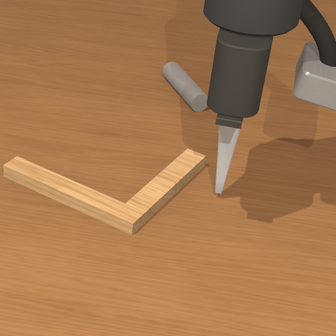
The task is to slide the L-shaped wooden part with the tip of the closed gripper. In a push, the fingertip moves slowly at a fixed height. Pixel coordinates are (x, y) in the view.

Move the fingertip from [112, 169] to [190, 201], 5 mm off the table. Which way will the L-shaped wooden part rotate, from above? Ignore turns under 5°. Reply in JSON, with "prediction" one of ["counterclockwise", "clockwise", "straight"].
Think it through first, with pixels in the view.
In the view, it goes mostly right.
The center of mass is at [115, 189].
The push's line passes above the center of mass.
Pushing right, above the center of mass, turns it clockwise.
Answer: {"prediction": "clockwise"}
